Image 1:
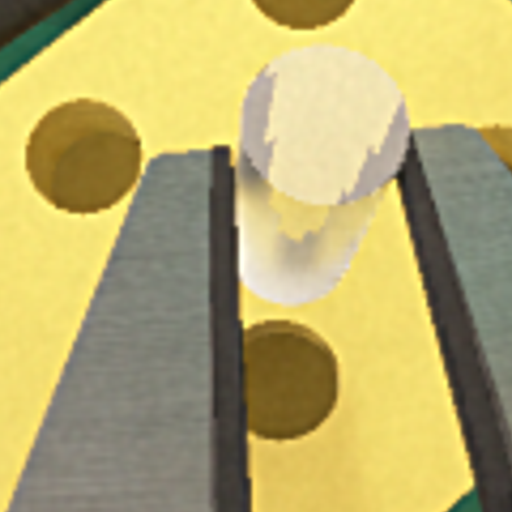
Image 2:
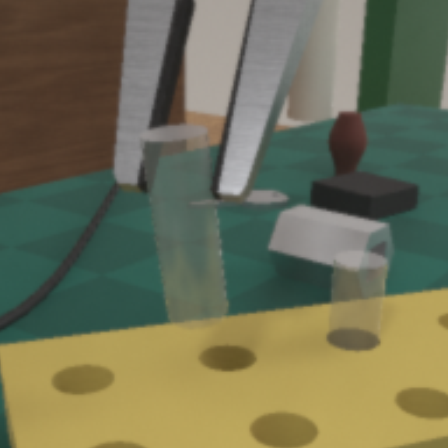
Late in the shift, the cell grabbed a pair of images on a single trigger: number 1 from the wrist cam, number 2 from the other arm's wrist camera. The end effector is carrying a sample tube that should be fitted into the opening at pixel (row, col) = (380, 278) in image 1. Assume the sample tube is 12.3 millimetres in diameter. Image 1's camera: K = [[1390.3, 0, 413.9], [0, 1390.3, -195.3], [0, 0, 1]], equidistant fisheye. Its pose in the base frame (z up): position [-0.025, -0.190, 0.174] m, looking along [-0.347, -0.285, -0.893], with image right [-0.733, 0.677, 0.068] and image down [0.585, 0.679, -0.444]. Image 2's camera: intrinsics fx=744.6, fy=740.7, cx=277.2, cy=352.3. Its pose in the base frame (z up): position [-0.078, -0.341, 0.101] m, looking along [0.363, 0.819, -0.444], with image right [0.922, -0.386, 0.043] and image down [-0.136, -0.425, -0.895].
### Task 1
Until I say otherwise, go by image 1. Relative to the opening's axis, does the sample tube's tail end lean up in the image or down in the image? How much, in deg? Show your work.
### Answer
Tip at (289, 245)
30 mm back along its center line: (316, 154)
If it were straight, that would be at (283, 189)
The difference has a component of 36.8 px up in the image
At about 12.63 px/mm, that's 36.8 / 12.63 = 2.9 mm
Its tail end leans asin(2.9 / 30) = 6° that way, so its tip points down in the image
Final answer: Up, 6°
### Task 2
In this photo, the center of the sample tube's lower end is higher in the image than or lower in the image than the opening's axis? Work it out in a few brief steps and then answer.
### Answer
Tip at (289, 245), opening at (278, 380)
Gap along the axis ≈ 15.1 mm
Pushed straight in, it lands at (292, 265)
Its miss has a component of 115.3 px up in the image
Scale that way ≈ 9.15 px/mm
Offset = 115.3 / 9.15 = 12.6 mm
Final answer: Higher
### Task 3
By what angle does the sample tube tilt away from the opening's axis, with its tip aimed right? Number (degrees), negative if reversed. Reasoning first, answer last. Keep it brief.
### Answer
Tip at (289, 245)
30 mm back along its center line: (316, 154)
If it were straight, that would be at (283, 189)
The difference has a component of 32.4 px right
At about 13.02 px/mm, that's 32.4 / 13.02 = 2.5 mm
Its tail end leans asin(2.5 / 30) = 5° that way, so its tip points left
Final answer: -5
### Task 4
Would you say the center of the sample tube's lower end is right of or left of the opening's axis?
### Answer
Right
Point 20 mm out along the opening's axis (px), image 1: (272, 370)
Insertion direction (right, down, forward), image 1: [-0.07, 0.44, 0.89]
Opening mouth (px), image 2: (227, 357)
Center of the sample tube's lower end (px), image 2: (198, 316)
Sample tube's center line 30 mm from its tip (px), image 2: (179, 173)
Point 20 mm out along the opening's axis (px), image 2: (228, 275)
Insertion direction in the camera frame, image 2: [-0.04, 0.90, 0.44]
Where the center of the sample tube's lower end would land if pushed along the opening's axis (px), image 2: (198, 380)
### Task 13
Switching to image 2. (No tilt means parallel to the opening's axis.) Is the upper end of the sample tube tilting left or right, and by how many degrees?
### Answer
Left, 7 degrees
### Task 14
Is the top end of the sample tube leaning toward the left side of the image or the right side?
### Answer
Left side
